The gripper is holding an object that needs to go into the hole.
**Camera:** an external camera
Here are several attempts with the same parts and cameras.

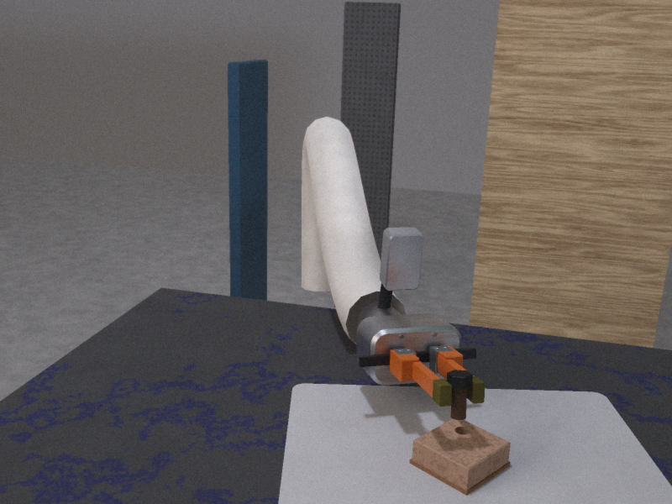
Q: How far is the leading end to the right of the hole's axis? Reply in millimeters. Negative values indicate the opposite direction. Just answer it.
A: -4.5
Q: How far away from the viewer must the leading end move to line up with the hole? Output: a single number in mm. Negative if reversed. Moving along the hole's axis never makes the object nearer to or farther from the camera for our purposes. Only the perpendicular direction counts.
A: +24.5
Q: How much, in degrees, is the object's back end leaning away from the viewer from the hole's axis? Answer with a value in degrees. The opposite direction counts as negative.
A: +8
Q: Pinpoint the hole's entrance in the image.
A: (462, 430)
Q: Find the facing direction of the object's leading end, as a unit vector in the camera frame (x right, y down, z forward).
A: [0.00, 0.99, 0.16]

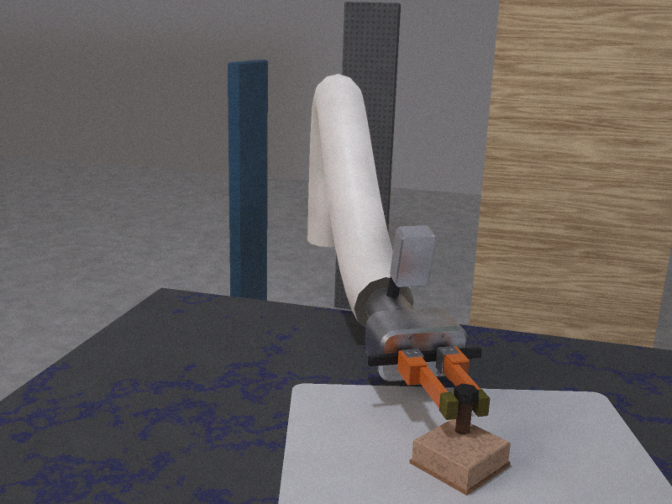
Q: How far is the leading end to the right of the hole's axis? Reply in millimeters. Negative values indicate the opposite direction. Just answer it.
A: 0.0
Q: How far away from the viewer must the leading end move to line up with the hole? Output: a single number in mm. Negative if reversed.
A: 0.0
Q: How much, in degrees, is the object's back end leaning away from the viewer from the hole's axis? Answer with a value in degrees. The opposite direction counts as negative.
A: 0
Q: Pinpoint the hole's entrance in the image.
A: (462, 430)
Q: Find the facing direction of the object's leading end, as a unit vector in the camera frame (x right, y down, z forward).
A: [-0.03, 0.95, 0.30]

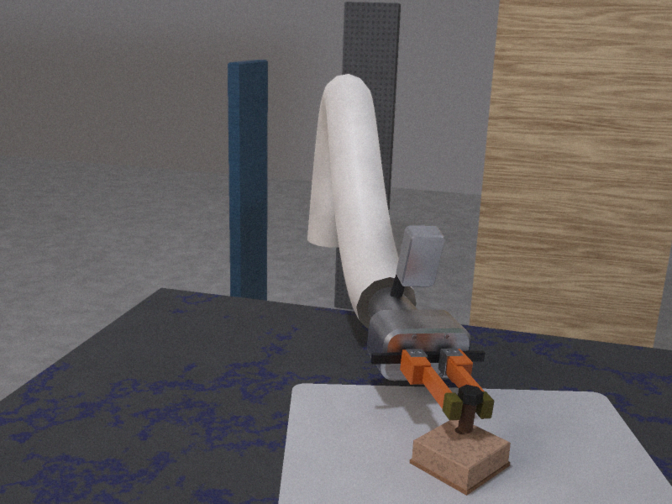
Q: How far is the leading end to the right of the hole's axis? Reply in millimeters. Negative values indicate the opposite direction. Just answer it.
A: +2.1
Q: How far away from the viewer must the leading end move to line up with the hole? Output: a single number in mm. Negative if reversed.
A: +3.9
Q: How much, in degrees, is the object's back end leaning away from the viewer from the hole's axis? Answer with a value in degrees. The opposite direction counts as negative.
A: +1
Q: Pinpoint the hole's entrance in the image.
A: (462, 430)
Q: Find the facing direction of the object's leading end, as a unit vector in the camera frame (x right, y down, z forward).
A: [-0.09, 0.95, 0.29]

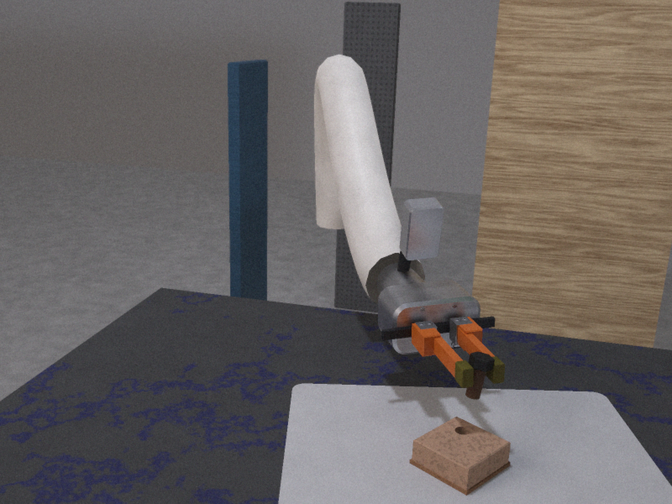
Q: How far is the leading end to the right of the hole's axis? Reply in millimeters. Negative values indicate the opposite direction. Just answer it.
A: +5.7
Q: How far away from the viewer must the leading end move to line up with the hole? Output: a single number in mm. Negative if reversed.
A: -8.5
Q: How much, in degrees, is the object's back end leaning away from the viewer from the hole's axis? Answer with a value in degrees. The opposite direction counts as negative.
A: +4
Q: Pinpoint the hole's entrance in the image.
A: (462, 430)
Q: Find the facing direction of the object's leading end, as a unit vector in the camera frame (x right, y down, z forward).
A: [-0.18, 0.95, 0.25]

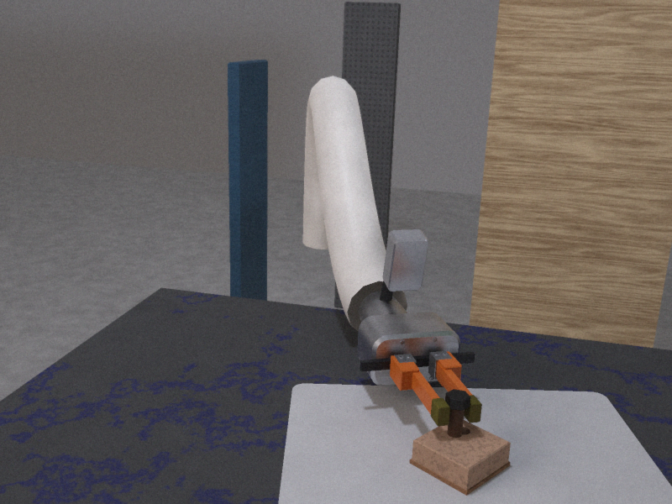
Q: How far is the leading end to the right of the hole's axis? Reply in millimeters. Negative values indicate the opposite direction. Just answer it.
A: -6.5
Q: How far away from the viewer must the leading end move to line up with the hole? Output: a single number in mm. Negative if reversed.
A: +7.4
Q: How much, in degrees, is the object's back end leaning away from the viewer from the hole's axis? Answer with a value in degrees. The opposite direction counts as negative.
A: 0
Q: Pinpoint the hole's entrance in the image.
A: (462, 430)
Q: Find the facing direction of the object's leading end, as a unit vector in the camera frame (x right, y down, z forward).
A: [-0.03, 0.95, 0.30]

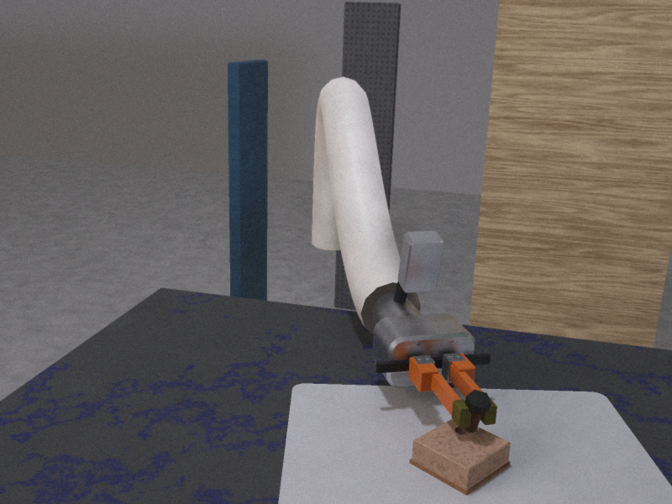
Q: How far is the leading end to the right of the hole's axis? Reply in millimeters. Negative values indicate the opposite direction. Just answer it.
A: +6.0
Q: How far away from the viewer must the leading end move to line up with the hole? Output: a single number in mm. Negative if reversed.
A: -2.7
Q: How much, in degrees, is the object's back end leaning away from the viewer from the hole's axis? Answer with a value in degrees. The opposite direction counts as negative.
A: -20
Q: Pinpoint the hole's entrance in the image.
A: (462, 430)
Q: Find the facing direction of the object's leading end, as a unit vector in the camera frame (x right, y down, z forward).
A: [-0.09, 0.77, 0.63]

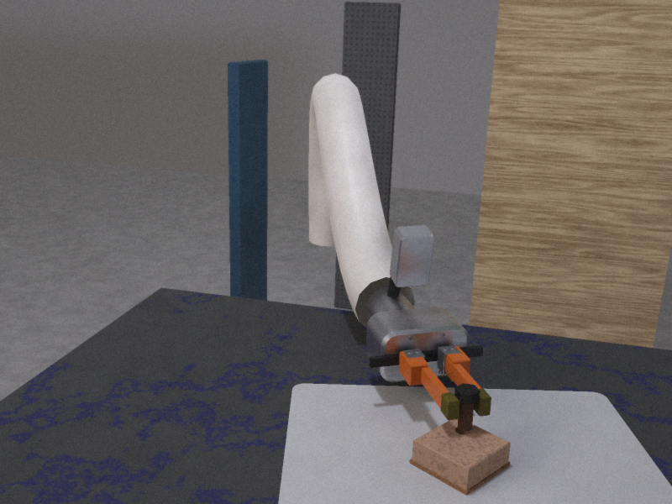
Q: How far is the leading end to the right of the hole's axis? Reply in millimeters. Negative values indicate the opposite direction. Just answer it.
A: +1.7
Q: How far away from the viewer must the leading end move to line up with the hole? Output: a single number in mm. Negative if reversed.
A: -0.8
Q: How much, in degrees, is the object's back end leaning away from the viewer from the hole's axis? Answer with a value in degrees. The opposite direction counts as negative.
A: -1
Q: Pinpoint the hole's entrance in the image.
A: (462, 430)
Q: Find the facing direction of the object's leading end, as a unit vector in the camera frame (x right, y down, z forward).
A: [-0.01, 0.95, 0.30]

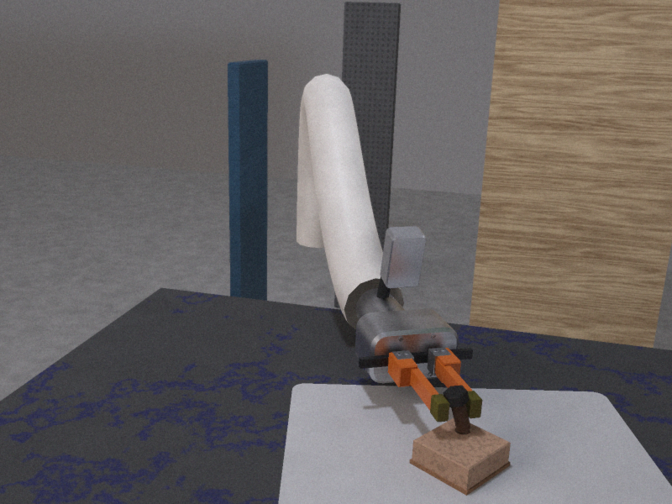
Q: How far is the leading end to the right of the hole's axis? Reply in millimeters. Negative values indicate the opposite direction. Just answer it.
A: +0.6
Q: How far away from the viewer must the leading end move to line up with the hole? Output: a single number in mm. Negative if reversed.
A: +1.8
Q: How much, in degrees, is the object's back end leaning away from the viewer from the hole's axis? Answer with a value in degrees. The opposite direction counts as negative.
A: -7
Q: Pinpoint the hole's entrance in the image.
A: (462, 430)
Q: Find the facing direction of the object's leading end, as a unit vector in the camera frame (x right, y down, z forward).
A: [0.25, 0.90, 0.35]
